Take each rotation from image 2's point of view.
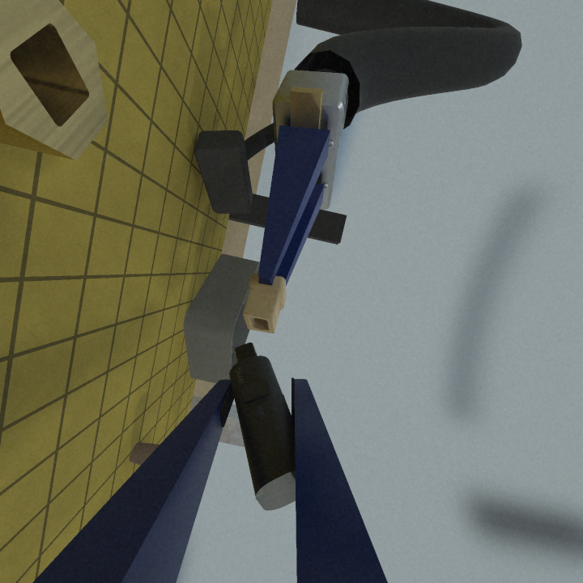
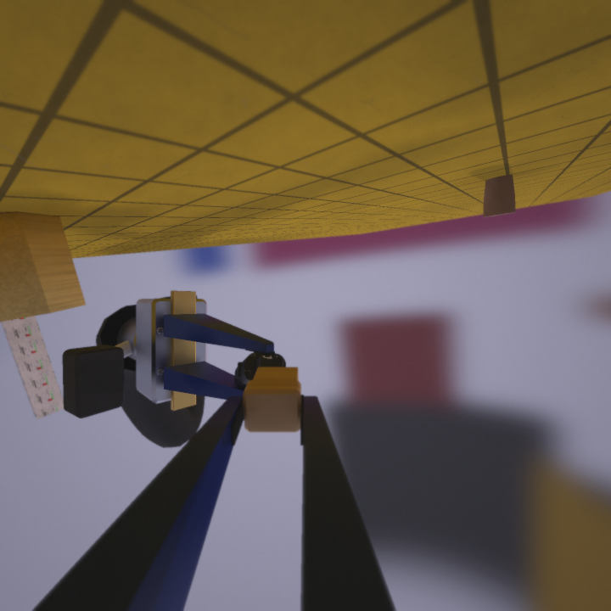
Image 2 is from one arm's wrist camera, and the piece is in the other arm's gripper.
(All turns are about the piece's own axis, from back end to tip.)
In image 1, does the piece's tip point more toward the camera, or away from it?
away
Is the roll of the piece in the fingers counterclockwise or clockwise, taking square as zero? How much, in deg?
clockwise, 7.6°
